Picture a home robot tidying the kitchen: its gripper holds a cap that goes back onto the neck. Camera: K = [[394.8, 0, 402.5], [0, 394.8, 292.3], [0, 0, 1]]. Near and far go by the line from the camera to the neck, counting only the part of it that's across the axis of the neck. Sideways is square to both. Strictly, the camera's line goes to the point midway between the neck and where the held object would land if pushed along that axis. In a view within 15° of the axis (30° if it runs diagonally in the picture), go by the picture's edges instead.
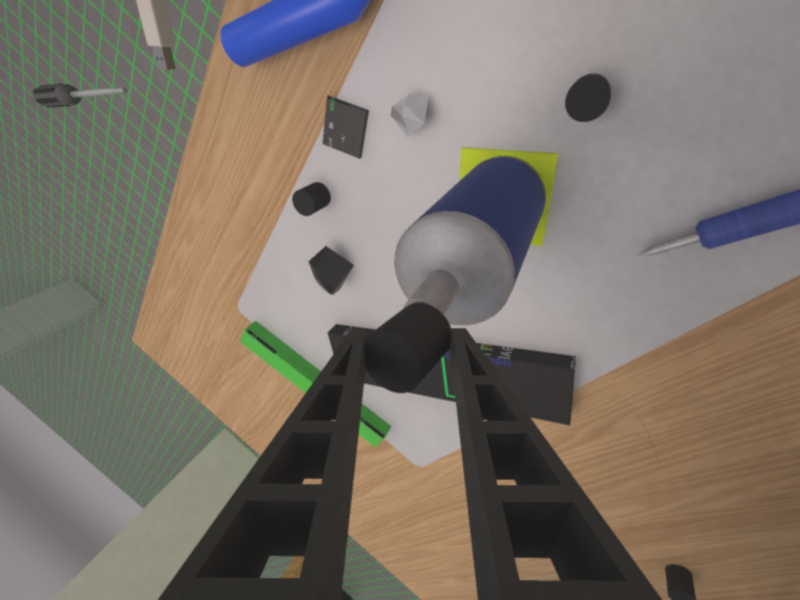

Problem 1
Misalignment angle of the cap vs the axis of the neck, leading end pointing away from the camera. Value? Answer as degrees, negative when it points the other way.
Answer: 4
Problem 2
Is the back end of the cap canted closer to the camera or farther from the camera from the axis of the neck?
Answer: Closer
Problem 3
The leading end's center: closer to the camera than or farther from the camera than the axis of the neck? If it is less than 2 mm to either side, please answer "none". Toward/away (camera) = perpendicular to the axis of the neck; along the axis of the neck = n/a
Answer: Closer
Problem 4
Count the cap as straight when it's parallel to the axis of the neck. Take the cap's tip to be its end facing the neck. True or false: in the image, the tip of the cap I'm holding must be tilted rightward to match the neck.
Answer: False
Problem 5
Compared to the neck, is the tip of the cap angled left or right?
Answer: Right.
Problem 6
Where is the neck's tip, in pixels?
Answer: [420, 316]
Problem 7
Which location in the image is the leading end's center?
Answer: [425, 330]
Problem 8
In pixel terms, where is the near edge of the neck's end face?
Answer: [428, 303]
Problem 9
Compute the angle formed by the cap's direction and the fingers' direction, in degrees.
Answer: 31 degrees
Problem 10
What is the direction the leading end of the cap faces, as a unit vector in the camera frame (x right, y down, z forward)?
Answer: [0.50, -0.35, 0.79]
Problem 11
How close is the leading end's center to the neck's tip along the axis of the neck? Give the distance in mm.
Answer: 7.7 mm
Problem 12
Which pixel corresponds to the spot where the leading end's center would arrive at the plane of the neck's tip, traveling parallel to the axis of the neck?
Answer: [434, 315]
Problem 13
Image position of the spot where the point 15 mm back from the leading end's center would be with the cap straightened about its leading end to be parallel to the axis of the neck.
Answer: [402, 365]
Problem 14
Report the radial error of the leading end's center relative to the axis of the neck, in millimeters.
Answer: 4.7 mm
